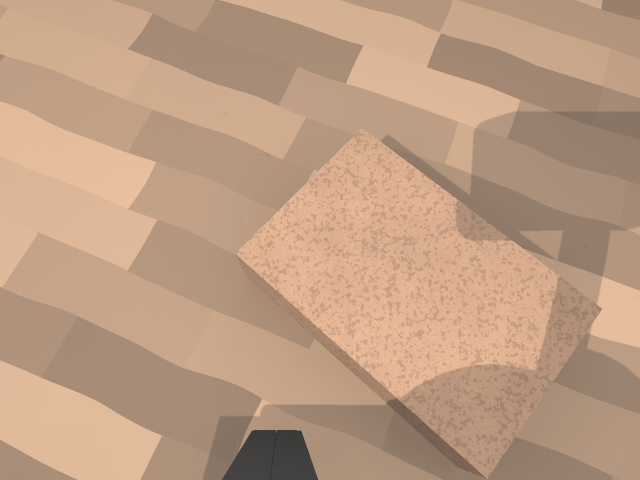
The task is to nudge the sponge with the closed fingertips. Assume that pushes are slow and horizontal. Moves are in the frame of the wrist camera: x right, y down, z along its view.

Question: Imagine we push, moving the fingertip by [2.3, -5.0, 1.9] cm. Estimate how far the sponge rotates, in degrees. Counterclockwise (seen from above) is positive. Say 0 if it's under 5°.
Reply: -24
